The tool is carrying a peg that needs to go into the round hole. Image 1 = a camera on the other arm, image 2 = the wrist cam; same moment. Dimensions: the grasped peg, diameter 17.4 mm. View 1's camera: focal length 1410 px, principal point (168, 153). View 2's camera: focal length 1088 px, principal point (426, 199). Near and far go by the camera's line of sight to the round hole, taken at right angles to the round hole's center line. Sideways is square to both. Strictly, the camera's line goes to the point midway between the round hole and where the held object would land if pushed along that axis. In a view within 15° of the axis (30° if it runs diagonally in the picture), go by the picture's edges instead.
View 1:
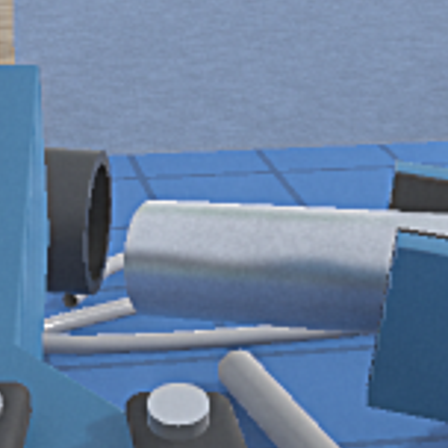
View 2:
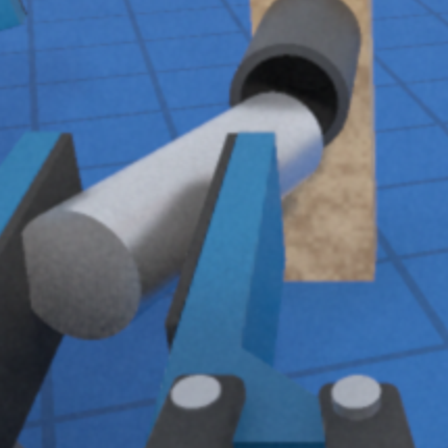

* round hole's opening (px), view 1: (98, 222)
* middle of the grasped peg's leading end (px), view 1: (149, 257)
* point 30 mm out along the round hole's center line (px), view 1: (298, 235)
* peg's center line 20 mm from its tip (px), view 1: (275, 266)
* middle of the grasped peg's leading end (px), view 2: (276, 140)
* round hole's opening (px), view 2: (289, 101)
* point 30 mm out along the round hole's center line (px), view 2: (267, 167)
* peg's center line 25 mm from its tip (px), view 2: (214, 182)
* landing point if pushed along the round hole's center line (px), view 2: (281, 124)
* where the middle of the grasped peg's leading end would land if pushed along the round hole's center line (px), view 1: (96, 254)

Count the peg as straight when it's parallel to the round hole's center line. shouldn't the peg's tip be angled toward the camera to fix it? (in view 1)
yes
